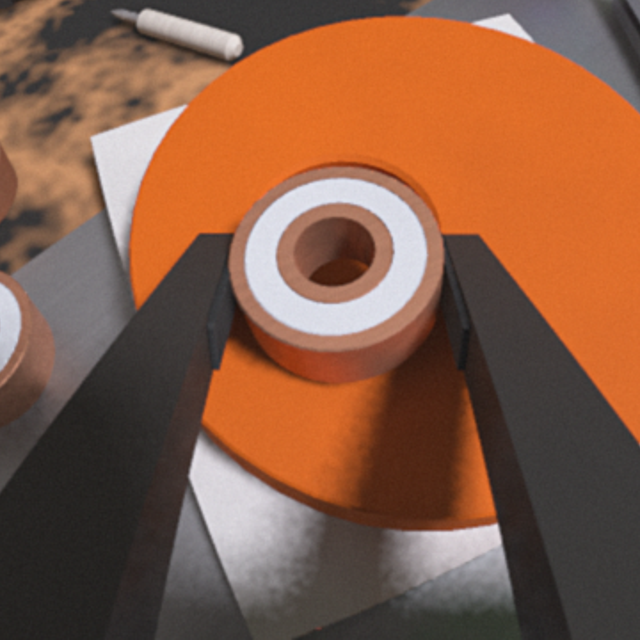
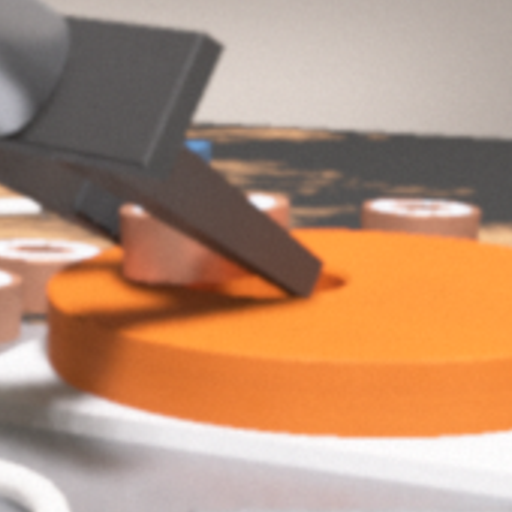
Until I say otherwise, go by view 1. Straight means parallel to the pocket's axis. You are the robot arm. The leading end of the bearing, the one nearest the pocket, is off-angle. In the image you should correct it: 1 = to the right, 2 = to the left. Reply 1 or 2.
2

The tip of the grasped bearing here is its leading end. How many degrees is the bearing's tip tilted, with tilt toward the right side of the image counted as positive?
5°

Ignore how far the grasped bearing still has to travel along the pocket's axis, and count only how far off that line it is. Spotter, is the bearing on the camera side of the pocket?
Yes
